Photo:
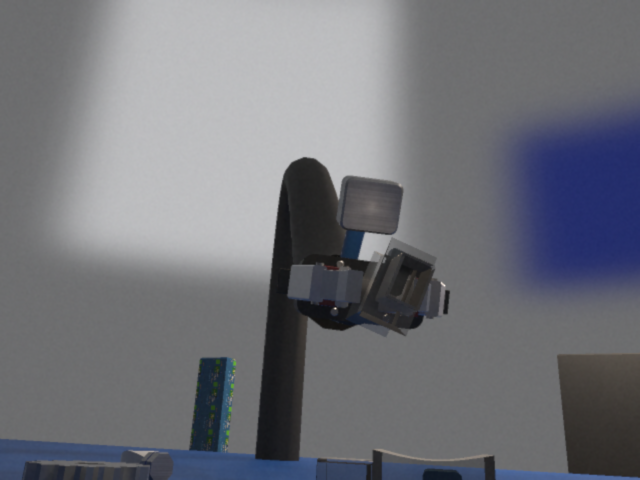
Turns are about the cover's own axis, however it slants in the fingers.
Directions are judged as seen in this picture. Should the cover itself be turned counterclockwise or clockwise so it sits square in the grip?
counterclockwise
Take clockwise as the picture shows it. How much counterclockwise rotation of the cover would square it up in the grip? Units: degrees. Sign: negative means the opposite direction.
17
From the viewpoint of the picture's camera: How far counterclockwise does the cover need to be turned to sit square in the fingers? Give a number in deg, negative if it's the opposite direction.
17
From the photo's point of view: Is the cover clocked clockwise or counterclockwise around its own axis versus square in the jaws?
clockwise
